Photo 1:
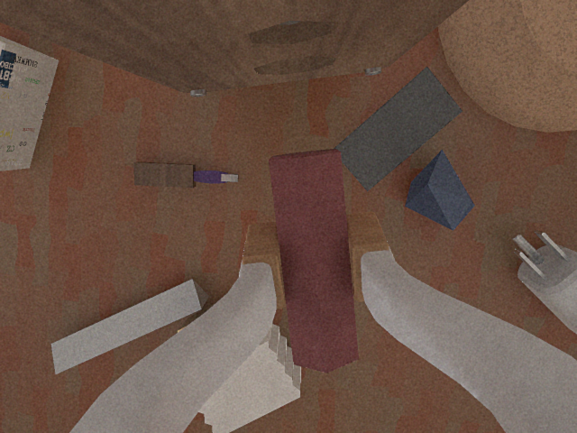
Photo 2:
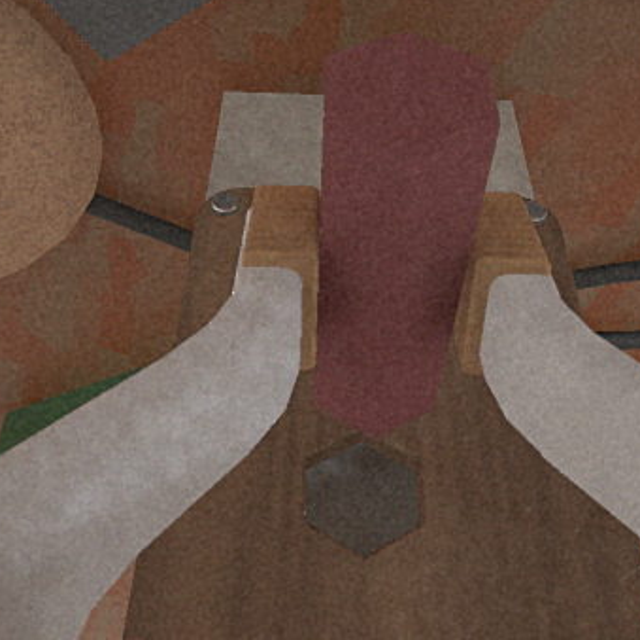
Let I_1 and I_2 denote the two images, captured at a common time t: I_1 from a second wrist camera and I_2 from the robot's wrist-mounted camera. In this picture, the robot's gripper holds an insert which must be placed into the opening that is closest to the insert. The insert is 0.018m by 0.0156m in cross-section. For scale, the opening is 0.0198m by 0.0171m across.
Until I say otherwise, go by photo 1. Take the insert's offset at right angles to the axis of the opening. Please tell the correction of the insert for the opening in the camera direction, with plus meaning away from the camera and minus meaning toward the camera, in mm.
-4 mm
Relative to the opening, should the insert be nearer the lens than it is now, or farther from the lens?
Nearer
